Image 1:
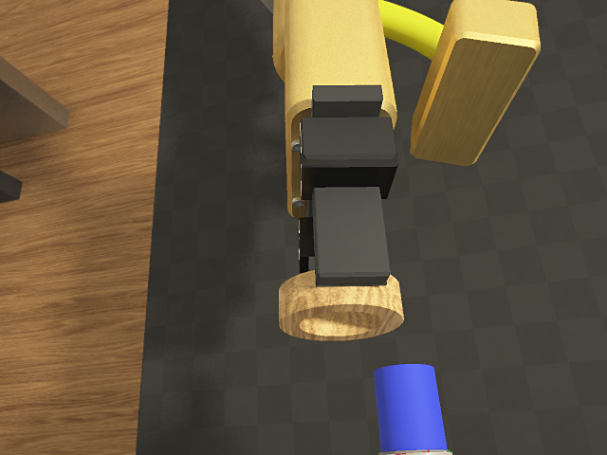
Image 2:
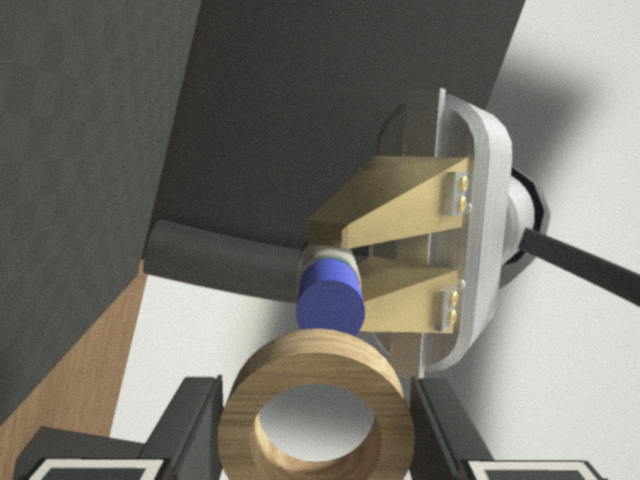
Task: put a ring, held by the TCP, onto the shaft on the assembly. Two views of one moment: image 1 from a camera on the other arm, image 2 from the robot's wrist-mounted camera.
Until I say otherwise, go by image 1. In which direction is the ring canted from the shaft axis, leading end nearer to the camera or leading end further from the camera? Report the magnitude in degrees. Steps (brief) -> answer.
Leading end at (340, 324)
10 mm back along its center line: (338, 293)
If it were straight, that would be at (338, 293)
The difference has a component of 0.0 px nearer to the camera
At about 1.16 px/mm, that's 0.0 / 1.16 = 0.0 mm
Its tail end leans asin(0.0 / 10) = 0° that way
Final answer: 0 degrees

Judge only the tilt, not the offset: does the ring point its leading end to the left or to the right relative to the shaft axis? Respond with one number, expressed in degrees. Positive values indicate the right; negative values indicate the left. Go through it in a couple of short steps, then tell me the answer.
Leading end at (340, 324)
10 mm back along its center line: (338, 293)
If it were straight, that would be at (338, 293)
The difference has a component of 0.0 px to the left
At about 3.23 px/mm, that's 0.0 / 3.23 = 0.0 mm
Its tail end leans asin(0.0 / 10) = 0° that way
Final answer: 0

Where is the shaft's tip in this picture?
(403, 370)

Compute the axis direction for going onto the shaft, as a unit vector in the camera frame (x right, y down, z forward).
[0.02, 0.87, -0.49]

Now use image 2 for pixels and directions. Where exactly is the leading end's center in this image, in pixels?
(316, 410)

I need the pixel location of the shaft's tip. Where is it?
(330, 313)

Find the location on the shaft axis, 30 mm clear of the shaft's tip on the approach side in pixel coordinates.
(335, 379)

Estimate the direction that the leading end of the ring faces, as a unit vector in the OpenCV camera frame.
[-0.01, -0.20, 0.98]

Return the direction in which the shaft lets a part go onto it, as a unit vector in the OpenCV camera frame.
[-0.01, -0.20, 0.98]

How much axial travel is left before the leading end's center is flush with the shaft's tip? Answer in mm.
14.3 mm

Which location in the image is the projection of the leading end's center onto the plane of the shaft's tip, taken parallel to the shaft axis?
(317, 375)

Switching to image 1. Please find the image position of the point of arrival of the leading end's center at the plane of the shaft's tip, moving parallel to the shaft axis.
(344, 374)

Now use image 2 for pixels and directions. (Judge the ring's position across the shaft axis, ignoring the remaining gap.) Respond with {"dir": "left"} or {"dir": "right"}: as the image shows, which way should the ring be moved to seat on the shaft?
{"dir": "right"}

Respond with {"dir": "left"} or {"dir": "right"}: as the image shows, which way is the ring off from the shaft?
{"dir": "left"}
